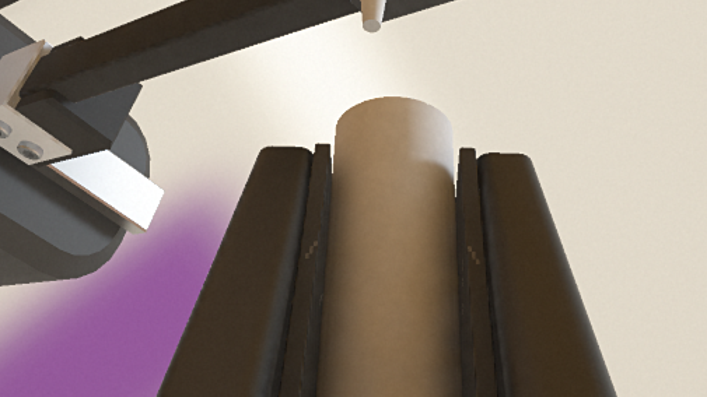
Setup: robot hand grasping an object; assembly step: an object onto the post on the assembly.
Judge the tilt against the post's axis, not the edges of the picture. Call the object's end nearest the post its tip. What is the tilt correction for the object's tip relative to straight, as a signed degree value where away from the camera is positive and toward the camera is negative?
+4°
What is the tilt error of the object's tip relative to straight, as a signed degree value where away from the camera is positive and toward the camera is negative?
-4°
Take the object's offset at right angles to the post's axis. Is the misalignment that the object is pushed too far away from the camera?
Yes
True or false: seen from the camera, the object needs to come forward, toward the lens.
True
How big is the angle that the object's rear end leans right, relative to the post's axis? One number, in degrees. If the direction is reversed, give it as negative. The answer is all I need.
1
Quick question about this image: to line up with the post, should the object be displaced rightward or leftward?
It should be displaced leftward.
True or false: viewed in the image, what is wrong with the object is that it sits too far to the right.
True
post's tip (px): (371,26)
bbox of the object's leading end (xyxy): [335, 94, 452, 162]
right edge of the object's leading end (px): (452,132)
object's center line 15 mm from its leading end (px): (391,276)
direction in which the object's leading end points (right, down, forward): [0.03, -0.75, 0.66]
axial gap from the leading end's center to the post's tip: 10.9 mm
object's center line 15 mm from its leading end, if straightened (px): (389,270)
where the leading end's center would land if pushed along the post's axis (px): (396,50)
